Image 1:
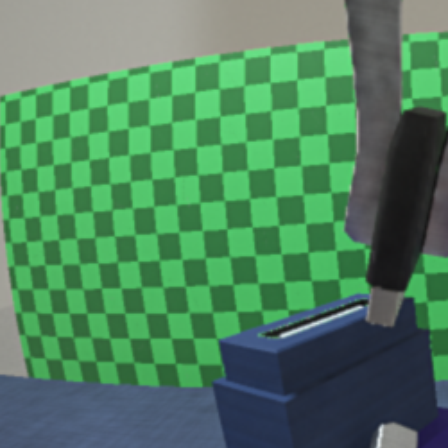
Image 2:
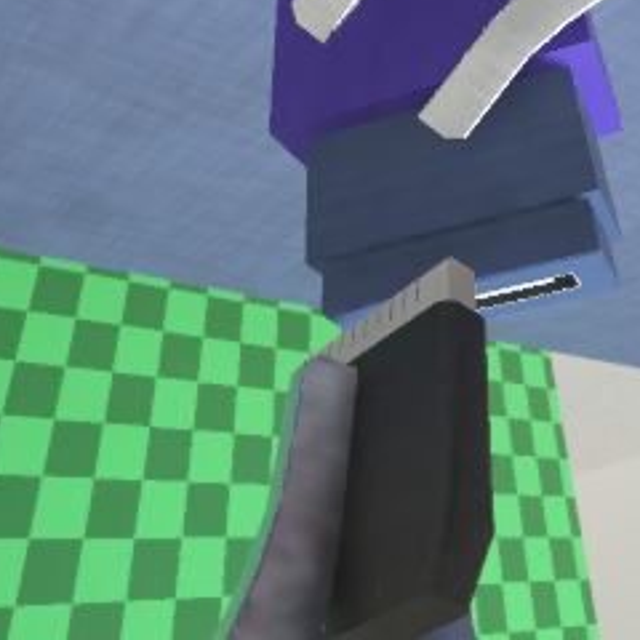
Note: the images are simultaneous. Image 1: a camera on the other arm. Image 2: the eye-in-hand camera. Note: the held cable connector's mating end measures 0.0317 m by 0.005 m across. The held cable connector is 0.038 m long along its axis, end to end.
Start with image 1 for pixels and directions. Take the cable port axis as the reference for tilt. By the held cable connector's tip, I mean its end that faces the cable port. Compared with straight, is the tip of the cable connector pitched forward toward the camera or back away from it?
The tip is pitched back away from the camera.

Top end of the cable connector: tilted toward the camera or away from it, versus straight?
Toward

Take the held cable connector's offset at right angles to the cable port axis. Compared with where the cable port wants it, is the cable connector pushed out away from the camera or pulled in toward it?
Pushed out

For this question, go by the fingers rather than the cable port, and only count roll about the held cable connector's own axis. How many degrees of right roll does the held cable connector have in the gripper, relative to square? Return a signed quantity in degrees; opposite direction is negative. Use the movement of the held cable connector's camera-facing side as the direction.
-9

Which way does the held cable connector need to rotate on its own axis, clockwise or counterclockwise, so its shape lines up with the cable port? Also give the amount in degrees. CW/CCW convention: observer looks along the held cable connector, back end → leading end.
26° clockwise

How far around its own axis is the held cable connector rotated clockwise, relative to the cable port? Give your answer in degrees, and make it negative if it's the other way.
-26

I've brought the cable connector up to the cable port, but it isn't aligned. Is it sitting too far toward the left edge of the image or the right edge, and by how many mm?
The right edge, 14.5 mm

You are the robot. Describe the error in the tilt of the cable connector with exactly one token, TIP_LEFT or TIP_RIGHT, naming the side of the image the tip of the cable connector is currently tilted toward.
TIP_LEFT

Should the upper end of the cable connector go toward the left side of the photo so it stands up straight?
Yes
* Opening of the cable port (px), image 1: (324, 316)
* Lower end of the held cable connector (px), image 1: (392, 294)
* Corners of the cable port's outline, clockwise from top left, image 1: (257, 335), (361, 298), (381, 300), (277, 338)
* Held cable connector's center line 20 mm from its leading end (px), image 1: (409, 202)
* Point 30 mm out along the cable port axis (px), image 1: (310, 169)
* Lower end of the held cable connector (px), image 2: (386, 317)
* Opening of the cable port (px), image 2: (474, 303)
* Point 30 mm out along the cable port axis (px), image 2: (501, 538)
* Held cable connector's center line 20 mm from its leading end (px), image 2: (374, 460)
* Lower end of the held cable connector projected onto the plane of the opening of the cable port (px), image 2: (385, 296)
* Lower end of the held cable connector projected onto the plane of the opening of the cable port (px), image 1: (393, 308)

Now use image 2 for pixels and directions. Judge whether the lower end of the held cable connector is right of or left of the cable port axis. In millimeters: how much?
13.0 mm left

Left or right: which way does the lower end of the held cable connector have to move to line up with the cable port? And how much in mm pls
13.0 mm right

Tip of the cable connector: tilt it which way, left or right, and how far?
5° to the left

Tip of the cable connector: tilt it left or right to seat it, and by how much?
Left by 5°
